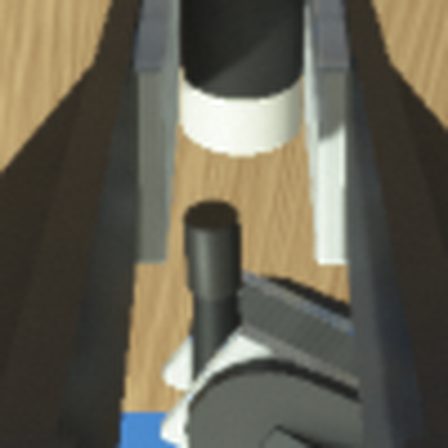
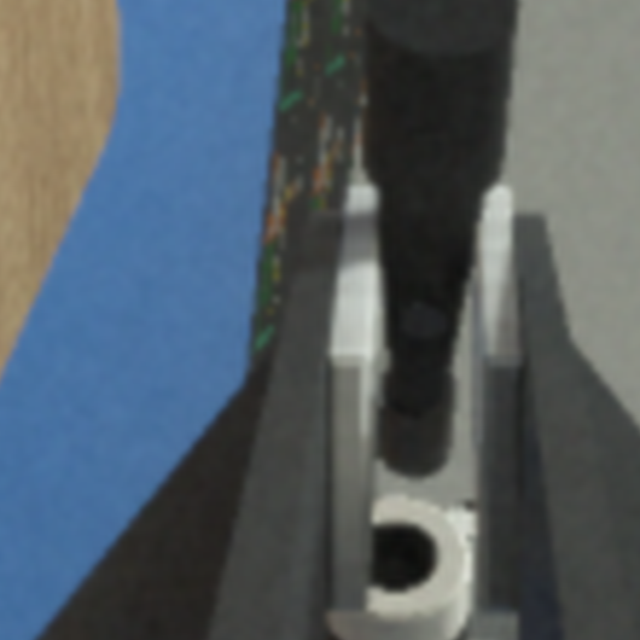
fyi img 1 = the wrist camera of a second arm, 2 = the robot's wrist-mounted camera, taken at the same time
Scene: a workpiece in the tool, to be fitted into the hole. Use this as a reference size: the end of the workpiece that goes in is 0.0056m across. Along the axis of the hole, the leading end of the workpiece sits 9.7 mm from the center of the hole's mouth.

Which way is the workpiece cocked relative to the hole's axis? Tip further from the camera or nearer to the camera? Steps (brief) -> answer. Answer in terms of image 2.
Tip at (414,449)
30 mm back along its center line: (430,187)
If it were straight, that would be at (415,175)
The difference has a component of 11.8 px nearer to the camera
At about 11.5 px/mm, that's 11.8 / 11.5 = 1.0 mm
Its back end leans asin(1.0 / 30) = 2° that way, so its tip points further from the camera
=> further
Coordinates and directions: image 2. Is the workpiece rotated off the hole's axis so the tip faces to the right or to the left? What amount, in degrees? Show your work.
Tip at (414,449)
30 mm back along its center line: (430,187)
If it were straight, that would be at (415,175)
The difference has a component of 15.2 px to the right
At about 15.51 px/mm, that's 15.2 / 15.51 = 1.0 mm
Its back end leans asin(1.0 / 30) = 2° that way, so its tip points to the left
=> 2 deg left
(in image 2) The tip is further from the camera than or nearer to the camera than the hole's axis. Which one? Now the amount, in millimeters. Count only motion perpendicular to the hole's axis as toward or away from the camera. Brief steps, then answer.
Image 2: tip at (414,449), hole at (395,556)
Image 1: tip at (211,214), hole at (241,122)
Let g be the gap along the axis, d the offset away from image 2's camera, and s the offset to the right in image 2
s ≈ 1.4 mm
In image 2 it looks 7.8 mm out along the axis: 0.56 g + 0.83 d - 0.01 s = 7.8
In image 1 it looks 8.8 mm out along the axis: 0.83 g - 0.01 d + 0.55 s = 8.8
Solving: g = 9.7 mm, d = 2.9 mm
=> 2.9 mm further
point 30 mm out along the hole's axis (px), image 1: (241,367)
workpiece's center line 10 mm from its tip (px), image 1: (215,298)
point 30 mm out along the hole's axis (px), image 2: (394,305)
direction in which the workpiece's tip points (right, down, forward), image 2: [-0.04, 0.59, 0.80]
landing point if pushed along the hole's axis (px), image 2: (413,524)
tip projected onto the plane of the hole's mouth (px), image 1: (210,130)
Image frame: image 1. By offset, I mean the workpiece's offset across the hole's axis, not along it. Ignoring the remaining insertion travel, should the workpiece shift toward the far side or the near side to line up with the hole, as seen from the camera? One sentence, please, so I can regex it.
It should shift toward the far side.
